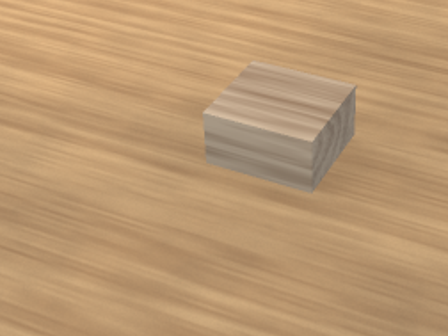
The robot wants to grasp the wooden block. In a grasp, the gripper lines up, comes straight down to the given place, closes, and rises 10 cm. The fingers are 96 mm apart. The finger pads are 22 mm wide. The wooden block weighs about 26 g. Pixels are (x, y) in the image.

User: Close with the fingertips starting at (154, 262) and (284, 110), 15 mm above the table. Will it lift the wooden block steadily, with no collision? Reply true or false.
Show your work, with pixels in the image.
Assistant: Way in: a finger hits the wooden block at (261, 84).
Answer: false
